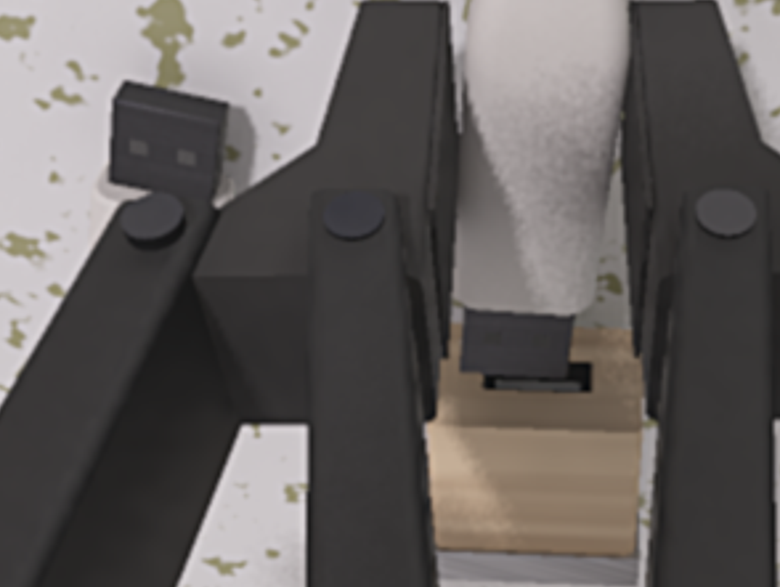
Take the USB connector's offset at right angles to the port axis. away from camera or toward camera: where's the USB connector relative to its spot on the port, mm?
toward camera, 1.8 mm
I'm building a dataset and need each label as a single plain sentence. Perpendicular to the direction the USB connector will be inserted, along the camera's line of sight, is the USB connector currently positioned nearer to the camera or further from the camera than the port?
It is positioned nearer to the camera.
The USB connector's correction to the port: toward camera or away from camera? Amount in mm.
Away from camera, 1.8 mm.
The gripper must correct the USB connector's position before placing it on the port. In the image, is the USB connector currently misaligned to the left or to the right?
To the left
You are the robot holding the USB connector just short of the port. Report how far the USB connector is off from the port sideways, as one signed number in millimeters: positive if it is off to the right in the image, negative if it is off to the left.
-2.9 mm
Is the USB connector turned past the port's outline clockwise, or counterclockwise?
counterclockwise
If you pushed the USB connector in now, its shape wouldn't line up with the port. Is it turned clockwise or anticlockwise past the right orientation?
It's turned anticlockwise past it.
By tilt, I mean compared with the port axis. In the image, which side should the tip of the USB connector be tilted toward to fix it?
Right
